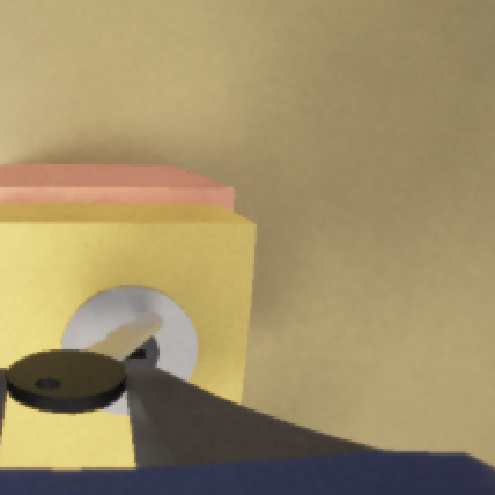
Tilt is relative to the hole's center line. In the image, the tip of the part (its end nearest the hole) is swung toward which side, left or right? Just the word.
right

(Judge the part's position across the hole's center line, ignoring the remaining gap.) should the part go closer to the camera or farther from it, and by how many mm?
farther from the camera, 8.0 mm

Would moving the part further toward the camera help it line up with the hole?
No

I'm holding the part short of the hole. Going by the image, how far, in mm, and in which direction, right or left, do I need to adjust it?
7.2 mm, left
